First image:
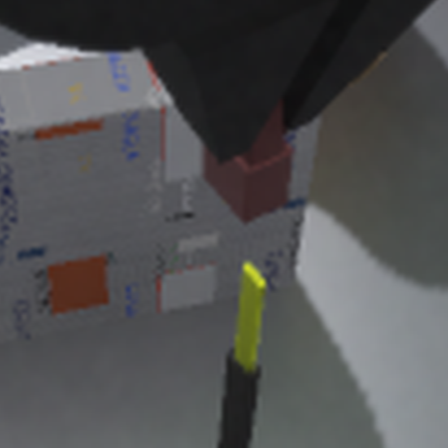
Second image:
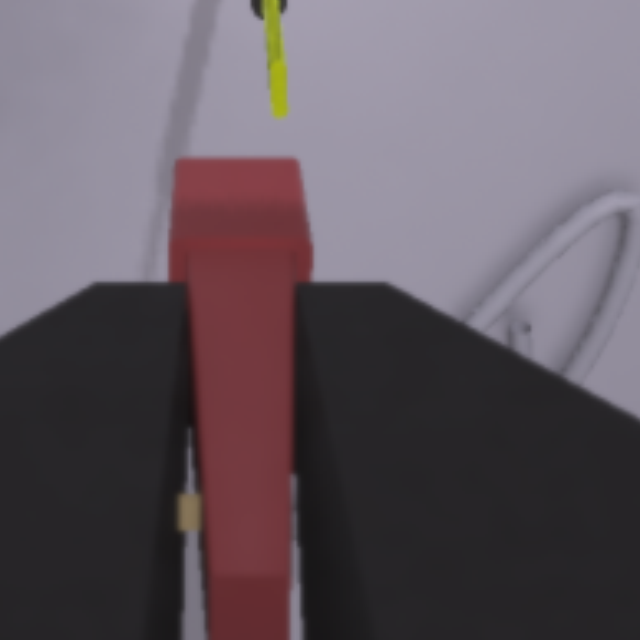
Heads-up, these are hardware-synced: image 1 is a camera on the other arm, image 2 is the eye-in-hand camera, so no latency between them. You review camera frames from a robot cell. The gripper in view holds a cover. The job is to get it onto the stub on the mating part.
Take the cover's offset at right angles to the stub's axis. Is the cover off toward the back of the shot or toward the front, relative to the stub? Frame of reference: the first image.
Toward the front

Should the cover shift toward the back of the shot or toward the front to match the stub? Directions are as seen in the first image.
Toward the back

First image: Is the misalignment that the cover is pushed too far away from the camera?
No

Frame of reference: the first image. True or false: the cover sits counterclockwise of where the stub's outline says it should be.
False.

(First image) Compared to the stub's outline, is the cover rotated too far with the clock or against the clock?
with

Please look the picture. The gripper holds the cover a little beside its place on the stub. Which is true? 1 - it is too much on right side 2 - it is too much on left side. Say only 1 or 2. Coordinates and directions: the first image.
2
